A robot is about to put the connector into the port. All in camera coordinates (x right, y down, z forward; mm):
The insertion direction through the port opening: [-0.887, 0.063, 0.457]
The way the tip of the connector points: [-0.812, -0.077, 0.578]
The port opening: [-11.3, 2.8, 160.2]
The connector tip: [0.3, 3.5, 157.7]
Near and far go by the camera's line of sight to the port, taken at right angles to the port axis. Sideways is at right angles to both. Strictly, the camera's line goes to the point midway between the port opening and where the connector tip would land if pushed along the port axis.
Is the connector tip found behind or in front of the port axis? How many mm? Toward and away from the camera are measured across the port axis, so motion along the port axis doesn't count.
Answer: behind, 3.1 mm
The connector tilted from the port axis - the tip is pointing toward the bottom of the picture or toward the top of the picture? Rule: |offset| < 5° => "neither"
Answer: up
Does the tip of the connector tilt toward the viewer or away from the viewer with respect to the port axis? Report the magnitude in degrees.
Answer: away, 8.4°
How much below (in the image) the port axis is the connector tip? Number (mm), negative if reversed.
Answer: 1.5
